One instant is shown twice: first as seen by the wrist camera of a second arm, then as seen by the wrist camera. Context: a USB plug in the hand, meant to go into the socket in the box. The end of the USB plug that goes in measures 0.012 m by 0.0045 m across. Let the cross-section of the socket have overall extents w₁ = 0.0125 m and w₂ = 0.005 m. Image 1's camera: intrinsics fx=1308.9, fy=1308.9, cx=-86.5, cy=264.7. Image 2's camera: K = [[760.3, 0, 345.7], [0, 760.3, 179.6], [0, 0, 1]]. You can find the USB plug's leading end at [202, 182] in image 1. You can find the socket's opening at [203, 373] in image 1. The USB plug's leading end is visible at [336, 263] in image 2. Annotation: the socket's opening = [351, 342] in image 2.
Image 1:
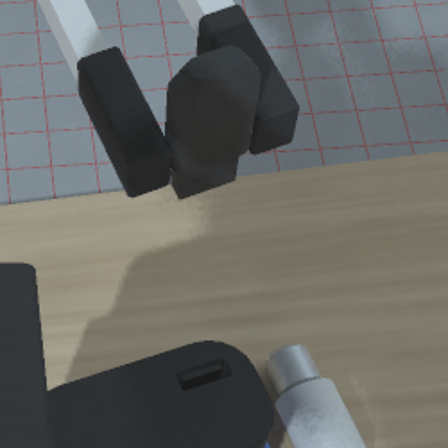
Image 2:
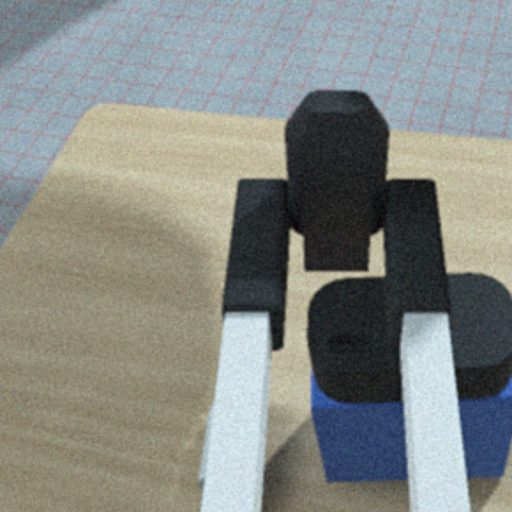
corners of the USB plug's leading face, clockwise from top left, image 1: [170, 183], [226, 163], [235, 181], [179, 201]
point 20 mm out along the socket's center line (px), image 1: [214, 332]
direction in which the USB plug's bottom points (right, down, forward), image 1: [0.13, 0.47, 0.87]
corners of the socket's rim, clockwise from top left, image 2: [327, 335], [375, 333], [376, 350], [327, 352]
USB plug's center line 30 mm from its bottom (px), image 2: [337, 146]
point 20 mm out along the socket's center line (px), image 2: [346, 299]
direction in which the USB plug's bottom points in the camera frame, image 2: [-0.01, 0.69, 0.72]
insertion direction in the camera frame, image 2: [0.07, 0.67, 0.74]
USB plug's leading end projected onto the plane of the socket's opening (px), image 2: [353, 399]
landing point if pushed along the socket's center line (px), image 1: [175, 318]

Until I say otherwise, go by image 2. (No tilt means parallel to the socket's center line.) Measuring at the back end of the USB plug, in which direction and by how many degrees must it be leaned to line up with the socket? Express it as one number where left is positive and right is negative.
+4.6°

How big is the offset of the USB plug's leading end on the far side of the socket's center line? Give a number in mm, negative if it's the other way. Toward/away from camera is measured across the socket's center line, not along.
-15.4

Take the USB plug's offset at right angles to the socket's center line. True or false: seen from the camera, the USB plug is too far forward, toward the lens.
True

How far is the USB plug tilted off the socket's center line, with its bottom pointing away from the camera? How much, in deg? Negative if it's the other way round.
-1.5

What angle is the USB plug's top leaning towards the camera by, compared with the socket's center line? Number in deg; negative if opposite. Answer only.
-1.5

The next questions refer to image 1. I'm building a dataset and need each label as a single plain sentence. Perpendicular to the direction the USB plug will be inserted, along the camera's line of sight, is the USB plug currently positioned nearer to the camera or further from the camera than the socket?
It is positioned further from the camera.

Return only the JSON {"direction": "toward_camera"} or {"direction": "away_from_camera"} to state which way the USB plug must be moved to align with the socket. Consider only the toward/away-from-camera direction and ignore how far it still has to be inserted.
{"direction": "toward_camera"}
